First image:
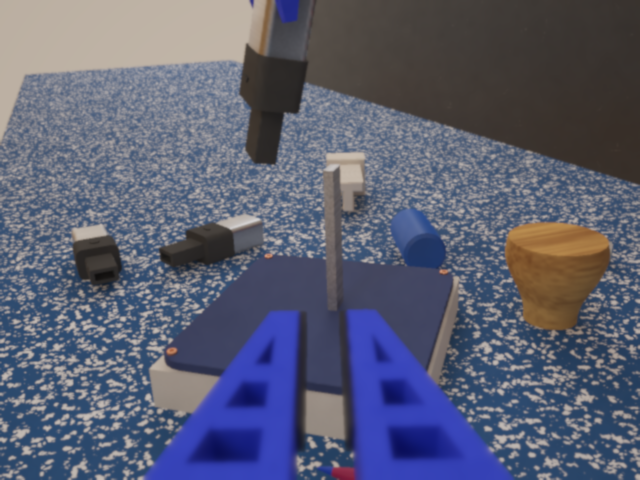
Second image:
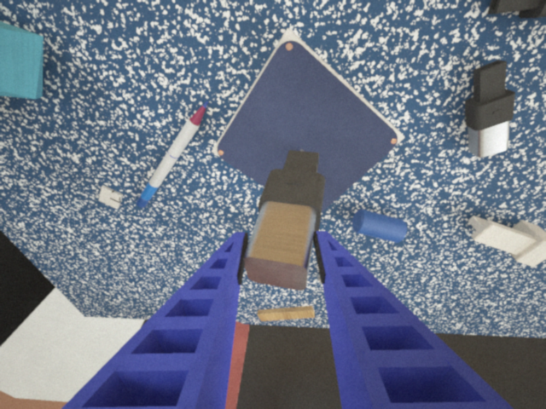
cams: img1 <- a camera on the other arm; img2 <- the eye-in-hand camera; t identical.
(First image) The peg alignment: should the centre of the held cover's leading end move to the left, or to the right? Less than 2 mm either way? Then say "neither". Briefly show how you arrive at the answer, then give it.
Leading end at (259, 157), peg at (331, 167)
Gap along the axis ≈ 8.4 mm
Pushed straight on, it lands at (261, 178)
Its miss has a component of 70.7 px to the left
Scale that way ≈ 2.46 px/mm
Offset = 70.7 / 2.46 = 28.7 mm
Answer: Right
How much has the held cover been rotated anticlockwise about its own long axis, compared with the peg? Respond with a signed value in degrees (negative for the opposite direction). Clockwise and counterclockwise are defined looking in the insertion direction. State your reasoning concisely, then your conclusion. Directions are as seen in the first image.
Across its leading end, its midline runs from (248, 156) to (270, 158)
Matched to the peg, that would run from (249, 154) to (270, 160)
So it's rolled about 38° anticlockwise
Answer: 38
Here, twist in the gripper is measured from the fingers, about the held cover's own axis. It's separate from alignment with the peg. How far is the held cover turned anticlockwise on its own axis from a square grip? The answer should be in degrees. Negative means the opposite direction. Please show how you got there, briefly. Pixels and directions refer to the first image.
Across its leading end, its midline runs from (248, 156) to (270, 158)
Square in the fingers, that would run from (248, 156) to (271, 158)
So it's rolled about 2° anticlockwise
Answer: 2
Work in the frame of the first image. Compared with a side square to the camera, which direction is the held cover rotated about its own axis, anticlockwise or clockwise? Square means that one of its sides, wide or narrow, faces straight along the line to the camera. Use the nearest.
Anticlockwise
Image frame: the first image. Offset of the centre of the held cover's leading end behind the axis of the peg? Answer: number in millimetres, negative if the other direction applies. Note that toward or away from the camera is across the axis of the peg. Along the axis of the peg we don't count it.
-11.8
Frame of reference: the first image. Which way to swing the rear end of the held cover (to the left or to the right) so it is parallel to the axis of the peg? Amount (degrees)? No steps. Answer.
Left, 13°
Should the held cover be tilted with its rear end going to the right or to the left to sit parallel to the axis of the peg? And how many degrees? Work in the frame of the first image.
Left, 13°
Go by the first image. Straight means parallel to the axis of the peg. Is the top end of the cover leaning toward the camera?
Yes
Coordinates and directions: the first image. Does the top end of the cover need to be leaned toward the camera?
No
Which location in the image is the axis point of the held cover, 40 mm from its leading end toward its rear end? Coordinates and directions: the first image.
(276, 55)
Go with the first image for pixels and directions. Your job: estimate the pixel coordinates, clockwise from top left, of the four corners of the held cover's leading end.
(244, 150), (265, 151), (276, 165), (253, 163)
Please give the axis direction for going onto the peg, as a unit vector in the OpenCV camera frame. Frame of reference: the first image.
[0.04, 0.93, 0.35]
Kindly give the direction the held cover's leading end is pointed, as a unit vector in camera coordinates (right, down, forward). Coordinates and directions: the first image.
[-0.19, 0.89, 0.42]
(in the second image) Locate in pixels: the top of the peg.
(306, 198)
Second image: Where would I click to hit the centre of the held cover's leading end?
(303, 158)
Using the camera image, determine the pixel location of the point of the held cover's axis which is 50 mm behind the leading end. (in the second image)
(284, 236)
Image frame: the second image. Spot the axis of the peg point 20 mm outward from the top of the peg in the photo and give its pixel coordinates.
(306, 219)
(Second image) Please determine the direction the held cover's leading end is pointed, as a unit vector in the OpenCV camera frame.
[0.21, -0.72, 0.66]
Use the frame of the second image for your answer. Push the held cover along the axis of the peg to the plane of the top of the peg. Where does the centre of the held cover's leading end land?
(303, 151)
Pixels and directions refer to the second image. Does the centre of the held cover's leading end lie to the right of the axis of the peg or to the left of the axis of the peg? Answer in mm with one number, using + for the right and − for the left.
-0.7
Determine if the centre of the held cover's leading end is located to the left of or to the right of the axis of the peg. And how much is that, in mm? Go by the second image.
Left, 0.7 mm
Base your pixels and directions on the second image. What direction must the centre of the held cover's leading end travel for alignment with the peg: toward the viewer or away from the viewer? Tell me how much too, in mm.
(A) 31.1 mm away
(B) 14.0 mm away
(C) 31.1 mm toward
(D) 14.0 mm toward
A
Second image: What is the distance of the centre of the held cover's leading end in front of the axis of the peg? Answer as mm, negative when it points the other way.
31.1
